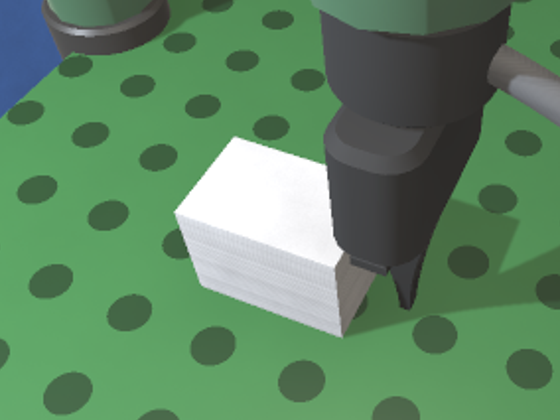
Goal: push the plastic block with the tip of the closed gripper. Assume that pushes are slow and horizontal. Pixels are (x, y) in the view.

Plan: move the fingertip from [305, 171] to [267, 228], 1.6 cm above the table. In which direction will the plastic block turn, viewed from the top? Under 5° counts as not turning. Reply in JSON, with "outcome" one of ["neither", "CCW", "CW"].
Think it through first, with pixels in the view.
In the view, it goes mostly down.
The center of mass is at [288, 237]. Projected to the push's height, it's at [291, 255].
The push's line passes left of the center of mass.
Pushing down, left of the center of mass, turns it counterclockwise.
Answer: {"outcome": "CCW"}
